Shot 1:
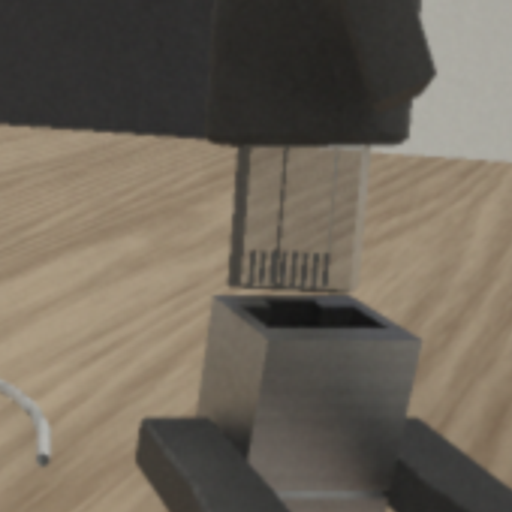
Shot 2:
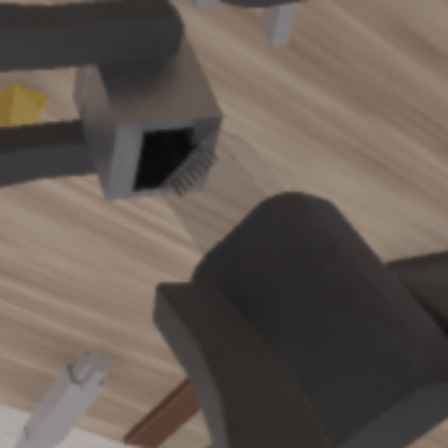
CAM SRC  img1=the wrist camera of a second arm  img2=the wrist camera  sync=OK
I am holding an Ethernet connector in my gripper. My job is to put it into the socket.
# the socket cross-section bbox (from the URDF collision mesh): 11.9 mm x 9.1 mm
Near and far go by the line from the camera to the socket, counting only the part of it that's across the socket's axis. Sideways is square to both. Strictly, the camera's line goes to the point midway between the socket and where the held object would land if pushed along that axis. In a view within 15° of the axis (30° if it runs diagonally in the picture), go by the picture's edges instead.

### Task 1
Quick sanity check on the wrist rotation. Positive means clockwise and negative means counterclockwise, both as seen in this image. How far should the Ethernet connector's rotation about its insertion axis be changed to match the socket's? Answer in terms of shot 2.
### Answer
-34°
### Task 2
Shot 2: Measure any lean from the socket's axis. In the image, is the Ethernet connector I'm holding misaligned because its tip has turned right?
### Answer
No
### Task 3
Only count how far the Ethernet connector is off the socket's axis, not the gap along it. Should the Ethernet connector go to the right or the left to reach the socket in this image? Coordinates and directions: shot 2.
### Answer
The left
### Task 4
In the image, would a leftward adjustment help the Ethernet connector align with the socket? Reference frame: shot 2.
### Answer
Yes
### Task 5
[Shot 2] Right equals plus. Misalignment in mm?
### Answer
4.5 mm
